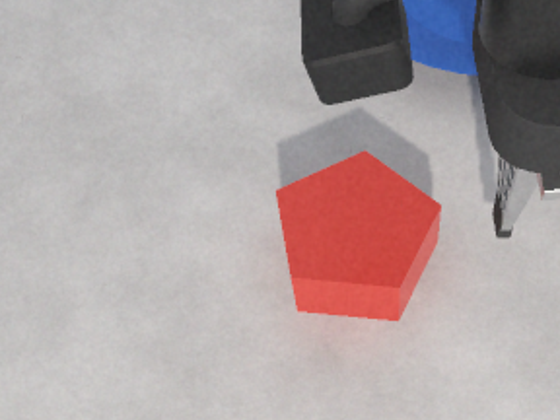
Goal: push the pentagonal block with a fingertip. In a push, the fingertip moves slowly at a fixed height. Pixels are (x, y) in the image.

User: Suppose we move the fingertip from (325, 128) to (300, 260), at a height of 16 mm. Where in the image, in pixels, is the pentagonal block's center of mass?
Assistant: (355, 239)

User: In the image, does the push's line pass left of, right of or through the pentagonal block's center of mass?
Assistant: Left of it

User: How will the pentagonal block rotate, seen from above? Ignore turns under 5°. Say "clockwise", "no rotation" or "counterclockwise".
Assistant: counterclockwise
